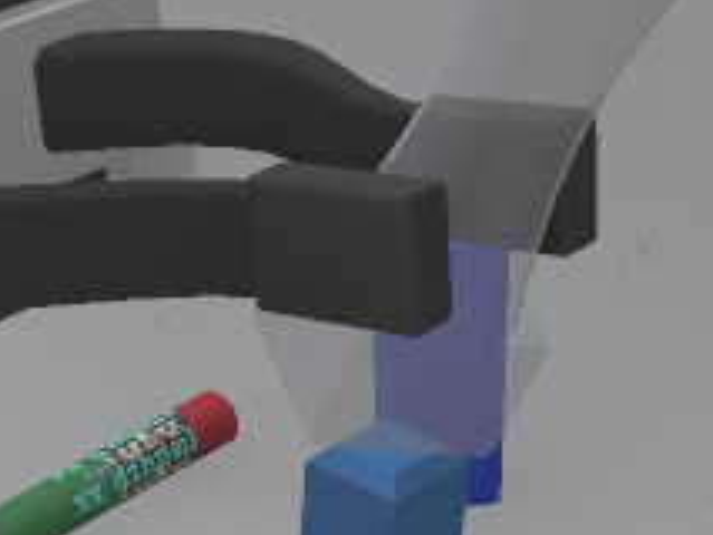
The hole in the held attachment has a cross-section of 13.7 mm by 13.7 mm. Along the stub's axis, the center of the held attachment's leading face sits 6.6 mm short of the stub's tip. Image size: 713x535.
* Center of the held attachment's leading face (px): [369, 386]
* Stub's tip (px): [389, 445]
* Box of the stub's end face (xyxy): [332, 418, 446, 473]
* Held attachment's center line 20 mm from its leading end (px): [444, 236]
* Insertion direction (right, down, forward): [0.01, 0.82, 0.58]
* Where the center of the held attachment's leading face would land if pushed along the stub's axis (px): [364, 439]
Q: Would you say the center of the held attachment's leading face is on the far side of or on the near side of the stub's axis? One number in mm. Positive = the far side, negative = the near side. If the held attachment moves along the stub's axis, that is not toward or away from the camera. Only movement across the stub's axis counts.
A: 1
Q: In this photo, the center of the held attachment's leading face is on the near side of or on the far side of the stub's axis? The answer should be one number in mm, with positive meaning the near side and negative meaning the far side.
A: -1
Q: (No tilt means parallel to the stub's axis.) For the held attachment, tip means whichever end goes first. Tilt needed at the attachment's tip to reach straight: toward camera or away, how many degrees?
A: Toward, 6°
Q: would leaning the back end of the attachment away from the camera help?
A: yes
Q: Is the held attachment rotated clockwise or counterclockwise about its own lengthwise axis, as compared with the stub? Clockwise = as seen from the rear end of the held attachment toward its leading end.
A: Clockwise
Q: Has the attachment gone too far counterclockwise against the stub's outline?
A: No
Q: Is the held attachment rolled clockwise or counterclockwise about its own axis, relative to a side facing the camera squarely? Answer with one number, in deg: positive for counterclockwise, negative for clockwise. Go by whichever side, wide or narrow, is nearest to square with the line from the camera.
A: 36
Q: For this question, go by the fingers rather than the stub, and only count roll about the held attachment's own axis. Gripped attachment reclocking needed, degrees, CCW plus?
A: +31°
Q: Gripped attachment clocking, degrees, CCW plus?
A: -31°
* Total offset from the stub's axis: 3 mm
